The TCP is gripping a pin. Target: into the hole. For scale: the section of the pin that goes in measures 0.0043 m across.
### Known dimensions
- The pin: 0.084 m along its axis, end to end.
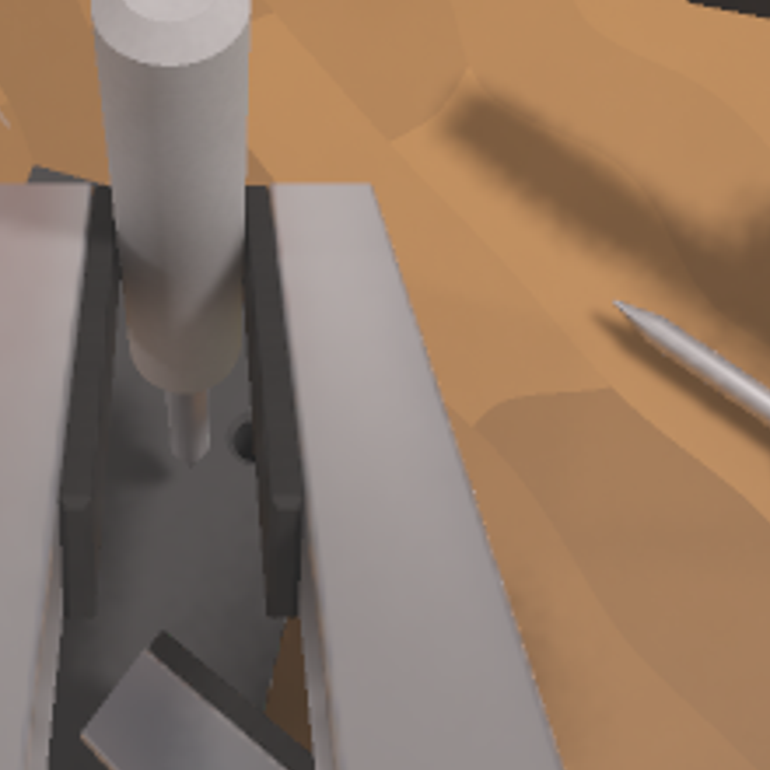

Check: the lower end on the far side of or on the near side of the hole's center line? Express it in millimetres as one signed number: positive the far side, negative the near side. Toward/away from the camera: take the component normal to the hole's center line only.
-6
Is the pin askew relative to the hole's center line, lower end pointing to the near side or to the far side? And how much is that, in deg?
0°
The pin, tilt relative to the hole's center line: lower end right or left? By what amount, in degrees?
1° right
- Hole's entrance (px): (253, 438)
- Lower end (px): (190, 463)
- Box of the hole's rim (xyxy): [233, 418, 274, 458]
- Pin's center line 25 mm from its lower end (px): (186, 369)
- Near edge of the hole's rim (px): (252, 458)
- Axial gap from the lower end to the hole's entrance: 6 mm
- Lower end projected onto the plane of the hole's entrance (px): (190, 482)
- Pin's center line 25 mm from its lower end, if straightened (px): (191, 369)
